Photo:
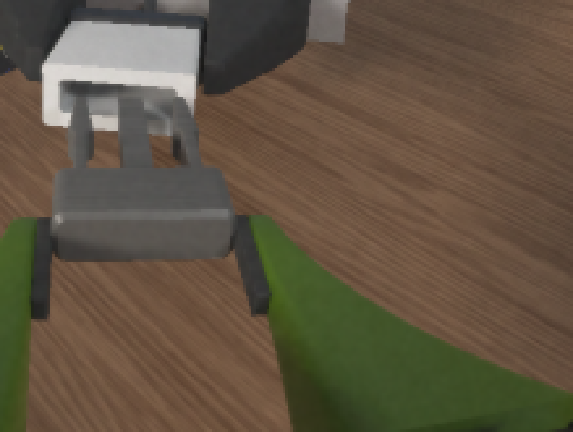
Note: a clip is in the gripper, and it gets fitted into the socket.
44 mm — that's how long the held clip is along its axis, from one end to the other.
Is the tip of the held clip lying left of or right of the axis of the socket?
Right

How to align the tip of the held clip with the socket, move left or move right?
Left

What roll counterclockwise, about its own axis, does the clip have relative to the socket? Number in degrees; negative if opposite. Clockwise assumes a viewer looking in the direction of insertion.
0.0

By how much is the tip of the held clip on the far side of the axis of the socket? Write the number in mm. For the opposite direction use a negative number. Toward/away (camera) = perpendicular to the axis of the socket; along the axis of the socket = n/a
-2

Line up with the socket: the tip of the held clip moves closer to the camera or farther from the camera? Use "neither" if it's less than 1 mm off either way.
Farther

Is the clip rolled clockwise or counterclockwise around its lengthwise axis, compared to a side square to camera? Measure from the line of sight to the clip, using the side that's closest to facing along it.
Clockwise

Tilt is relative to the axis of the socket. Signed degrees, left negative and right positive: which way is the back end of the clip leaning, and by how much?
+10.8°

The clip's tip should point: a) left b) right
b

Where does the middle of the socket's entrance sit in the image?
(117, 100)

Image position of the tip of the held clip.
(129, 112)

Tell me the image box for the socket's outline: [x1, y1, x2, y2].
[58, 79, 178, 122]

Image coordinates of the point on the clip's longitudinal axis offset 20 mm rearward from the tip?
(135, 162)

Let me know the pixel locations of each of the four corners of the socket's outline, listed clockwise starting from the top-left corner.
(58, 79), (178, 88), (176, 122), (58, 112)

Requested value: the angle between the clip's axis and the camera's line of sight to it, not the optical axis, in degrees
28.1

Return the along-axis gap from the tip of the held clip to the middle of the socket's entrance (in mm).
7

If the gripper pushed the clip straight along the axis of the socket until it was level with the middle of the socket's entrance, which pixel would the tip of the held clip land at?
(133, 99)
